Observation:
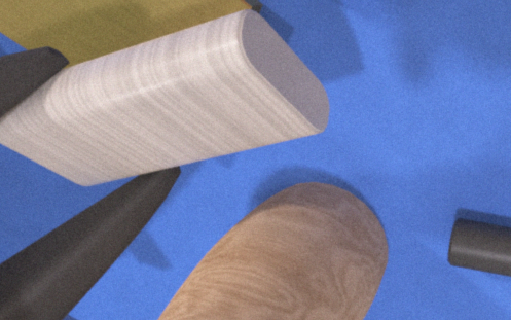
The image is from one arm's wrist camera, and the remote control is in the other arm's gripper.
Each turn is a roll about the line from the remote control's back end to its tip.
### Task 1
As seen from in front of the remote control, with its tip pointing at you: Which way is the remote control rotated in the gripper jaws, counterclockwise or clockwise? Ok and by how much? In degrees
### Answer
12° counterclockwise
